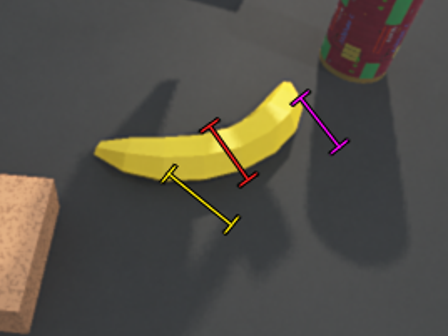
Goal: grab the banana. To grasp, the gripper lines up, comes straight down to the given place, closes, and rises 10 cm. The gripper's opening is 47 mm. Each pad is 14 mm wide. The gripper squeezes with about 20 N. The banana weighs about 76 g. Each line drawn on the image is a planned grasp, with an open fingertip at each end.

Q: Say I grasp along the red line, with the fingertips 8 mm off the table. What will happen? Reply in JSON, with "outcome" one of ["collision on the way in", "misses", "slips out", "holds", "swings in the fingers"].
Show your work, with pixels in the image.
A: Open fingertips: (209, 125) and (248, 179)
Way in: clear.
The fingers overlap it by 18 mm from their tips.
Width at the pads: 31 mm
Once gripped, the pads press on it head-on.
Weight: about 76 g
Center of mass: (222, 140), 9 mm horizontally from the middle of where it's gripped
The pads can hold that.
Answer: {"outcome": "holds"}
